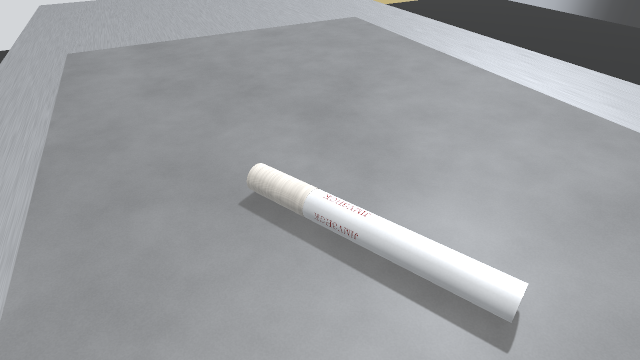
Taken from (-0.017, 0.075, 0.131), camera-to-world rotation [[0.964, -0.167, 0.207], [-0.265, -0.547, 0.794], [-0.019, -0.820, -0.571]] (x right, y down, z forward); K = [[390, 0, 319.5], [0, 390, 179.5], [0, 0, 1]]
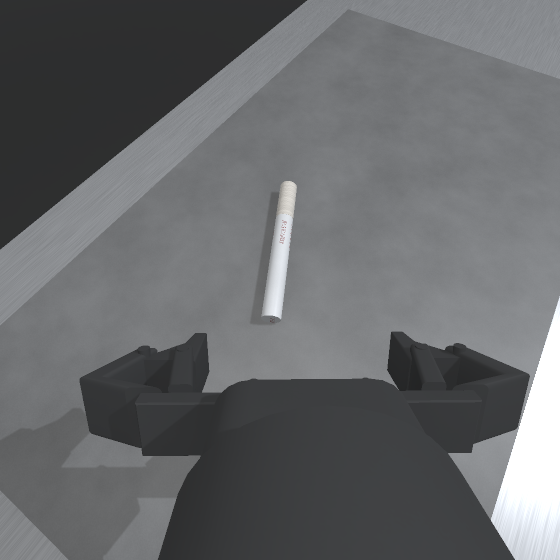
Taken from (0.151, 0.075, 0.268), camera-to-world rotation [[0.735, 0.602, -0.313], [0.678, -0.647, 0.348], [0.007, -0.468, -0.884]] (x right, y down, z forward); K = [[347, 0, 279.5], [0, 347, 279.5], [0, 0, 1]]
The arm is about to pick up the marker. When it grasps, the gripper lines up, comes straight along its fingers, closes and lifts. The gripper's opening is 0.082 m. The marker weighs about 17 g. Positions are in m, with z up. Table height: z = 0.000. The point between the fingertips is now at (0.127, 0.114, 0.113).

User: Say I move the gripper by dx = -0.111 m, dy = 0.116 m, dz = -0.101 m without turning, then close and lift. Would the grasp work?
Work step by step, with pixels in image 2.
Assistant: Open fingertips: (240, 212) and (329, 212)
Their height above the table: 0.013 m
Way in: clear.
The fingers overlap it by 0.014 m from their tips.
Width at the pads: 0.016 m
Once gripped, the pads press on it about 10° from head-on.
Weight: about 17 g
Center of mass: (280, 245)
The pads can hold that.
Answer: Yes.
